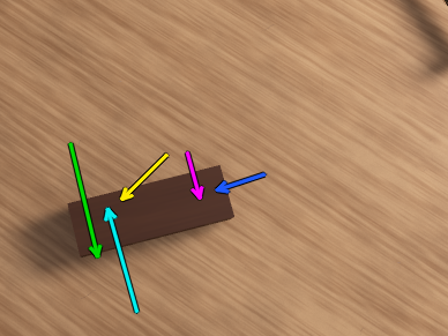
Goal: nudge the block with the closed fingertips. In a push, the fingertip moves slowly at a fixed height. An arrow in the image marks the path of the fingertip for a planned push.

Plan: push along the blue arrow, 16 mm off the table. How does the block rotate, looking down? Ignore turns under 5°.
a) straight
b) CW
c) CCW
a
